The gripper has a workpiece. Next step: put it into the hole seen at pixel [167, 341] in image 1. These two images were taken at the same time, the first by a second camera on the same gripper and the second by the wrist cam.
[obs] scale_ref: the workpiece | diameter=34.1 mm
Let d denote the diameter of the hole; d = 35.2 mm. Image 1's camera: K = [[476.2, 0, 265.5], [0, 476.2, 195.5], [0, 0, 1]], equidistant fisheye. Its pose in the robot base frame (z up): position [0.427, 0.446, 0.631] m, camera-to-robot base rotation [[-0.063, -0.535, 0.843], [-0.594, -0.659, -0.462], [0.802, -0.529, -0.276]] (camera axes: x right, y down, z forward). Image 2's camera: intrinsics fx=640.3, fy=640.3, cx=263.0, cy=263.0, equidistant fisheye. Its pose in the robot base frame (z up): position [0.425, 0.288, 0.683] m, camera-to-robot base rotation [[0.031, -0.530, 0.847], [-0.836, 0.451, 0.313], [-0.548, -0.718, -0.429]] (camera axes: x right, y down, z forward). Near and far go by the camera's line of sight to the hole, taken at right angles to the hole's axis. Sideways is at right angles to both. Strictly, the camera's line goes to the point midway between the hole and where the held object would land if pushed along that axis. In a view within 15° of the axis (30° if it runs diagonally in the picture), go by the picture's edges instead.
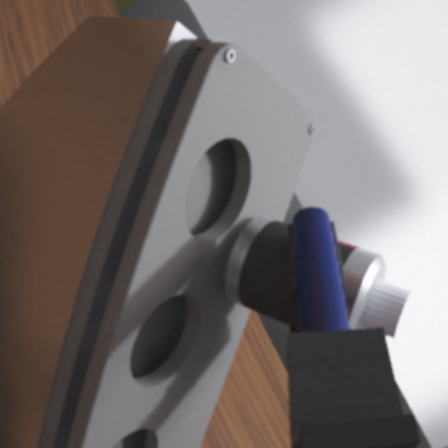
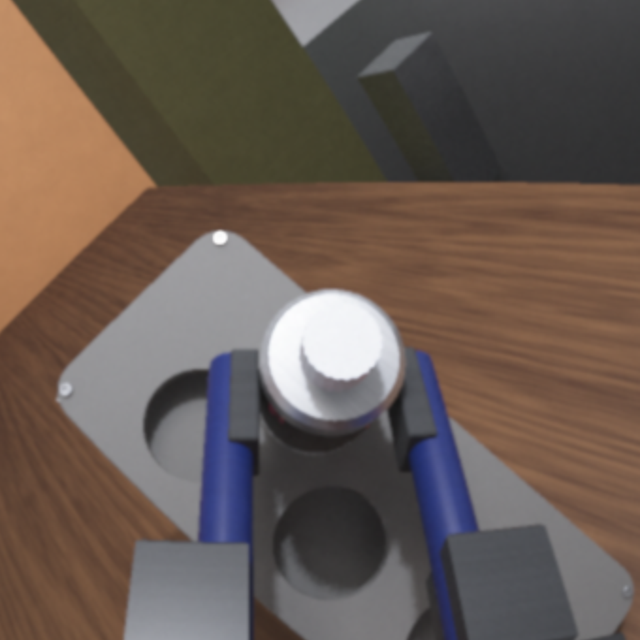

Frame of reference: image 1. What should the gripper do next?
Tilt the workpiece's rear end 2° toward the bottom of the picture and 2° to the near side, pivoting on its leading end. Move the workpiece 39.2 mm toward the bottom of the picture and 20.0 mm to the near side. Then push it straight in.
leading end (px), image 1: (246, 258)
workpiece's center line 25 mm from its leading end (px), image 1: (306, 280)
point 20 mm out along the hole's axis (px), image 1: (214, 369)
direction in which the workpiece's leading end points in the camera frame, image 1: [-0.86, -0.27, 0.43]
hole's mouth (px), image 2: (331, 543)
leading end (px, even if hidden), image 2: (313, 400)
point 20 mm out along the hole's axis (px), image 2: (340, 548)
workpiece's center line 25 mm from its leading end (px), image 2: (322, 381)
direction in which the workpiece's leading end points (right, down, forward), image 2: [-0.03, 0.41, 0.91]
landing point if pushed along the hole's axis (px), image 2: (312, 401)
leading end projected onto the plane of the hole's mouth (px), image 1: (241, 256)
